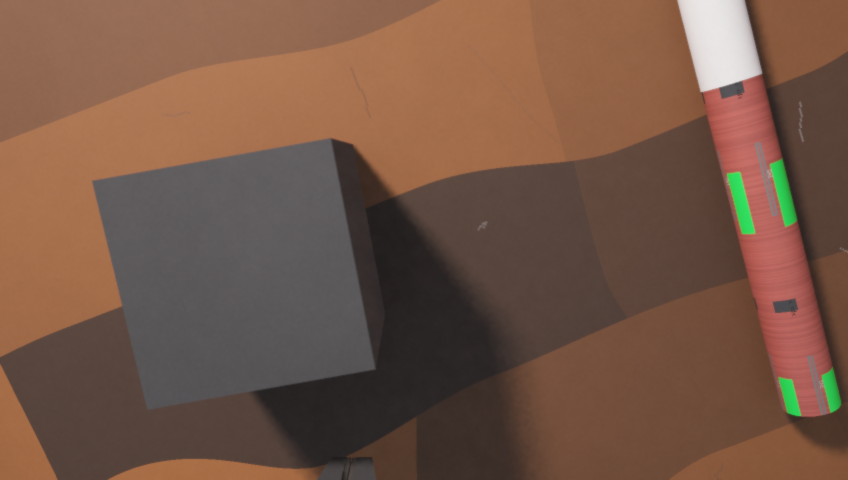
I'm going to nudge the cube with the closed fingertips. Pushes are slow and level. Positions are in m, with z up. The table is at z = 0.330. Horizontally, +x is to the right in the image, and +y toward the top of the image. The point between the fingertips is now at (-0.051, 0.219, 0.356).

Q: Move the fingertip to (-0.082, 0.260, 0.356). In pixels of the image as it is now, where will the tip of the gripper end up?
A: (229, 320)

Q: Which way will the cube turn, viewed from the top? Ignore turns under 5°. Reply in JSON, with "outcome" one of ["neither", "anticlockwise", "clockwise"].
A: {"outcome": "clockwise"}
